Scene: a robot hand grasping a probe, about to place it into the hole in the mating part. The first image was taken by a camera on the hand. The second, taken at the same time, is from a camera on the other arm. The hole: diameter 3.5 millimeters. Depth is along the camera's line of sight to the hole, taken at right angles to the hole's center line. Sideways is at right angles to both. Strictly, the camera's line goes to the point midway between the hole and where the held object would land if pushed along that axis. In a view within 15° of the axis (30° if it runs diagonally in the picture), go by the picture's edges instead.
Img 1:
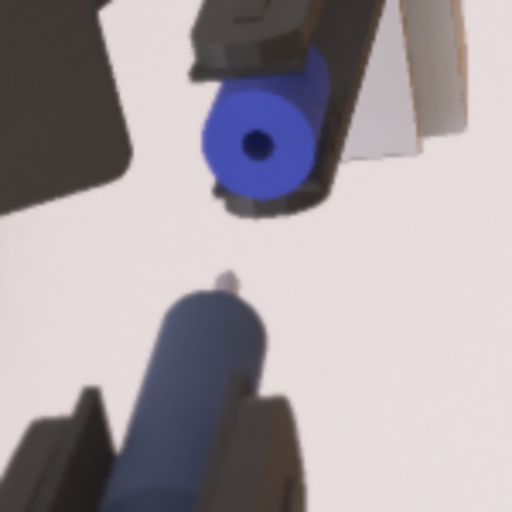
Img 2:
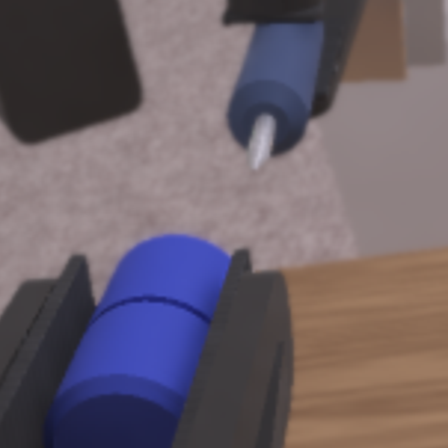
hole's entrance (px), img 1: (258,145)
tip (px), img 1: (230,270)
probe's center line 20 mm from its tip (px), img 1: (209,356)
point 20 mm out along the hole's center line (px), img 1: (236,214)
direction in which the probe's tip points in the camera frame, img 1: [-0.09, -0.45, 0.89]
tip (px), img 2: (253,170)
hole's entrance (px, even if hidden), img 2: (181,296)
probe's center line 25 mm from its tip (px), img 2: (273,95)
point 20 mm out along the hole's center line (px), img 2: (216,201)
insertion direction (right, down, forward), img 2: [0.03, 0.48, -0.88]
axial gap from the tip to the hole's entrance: 27 mm
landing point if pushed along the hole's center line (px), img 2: (213,294)
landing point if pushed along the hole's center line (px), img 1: (261,171)
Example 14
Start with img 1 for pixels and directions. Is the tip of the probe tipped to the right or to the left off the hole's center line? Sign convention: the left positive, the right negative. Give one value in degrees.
1
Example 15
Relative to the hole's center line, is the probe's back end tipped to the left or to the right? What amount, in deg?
1° right
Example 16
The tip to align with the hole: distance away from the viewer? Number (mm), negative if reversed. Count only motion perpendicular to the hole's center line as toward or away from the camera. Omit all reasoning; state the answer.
-3
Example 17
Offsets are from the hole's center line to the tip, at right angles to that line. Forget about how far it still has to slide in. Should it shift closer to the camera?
Yes
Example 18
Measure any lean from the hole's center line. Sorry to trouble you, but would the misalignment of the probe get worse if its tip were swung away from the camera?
Yes
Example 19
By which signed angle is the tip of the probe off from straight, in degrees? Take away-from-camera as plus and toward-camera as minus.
+3°
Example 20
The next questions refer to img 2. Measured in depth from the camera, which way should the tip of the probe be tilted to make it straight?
Away from the camera
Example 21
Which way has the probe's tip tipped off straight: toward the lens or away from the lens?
Toward the lens, by 3°.
